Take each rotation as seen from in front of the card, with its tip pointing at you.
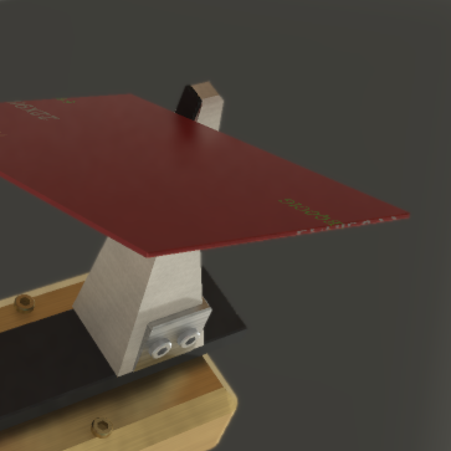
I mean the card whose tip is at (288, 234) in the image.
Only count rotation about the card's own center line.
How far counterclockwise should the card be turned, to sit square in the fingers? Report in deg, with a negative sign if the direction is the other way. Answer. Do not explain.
8
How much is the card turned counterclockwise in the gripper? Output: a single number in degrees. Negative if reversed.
-8
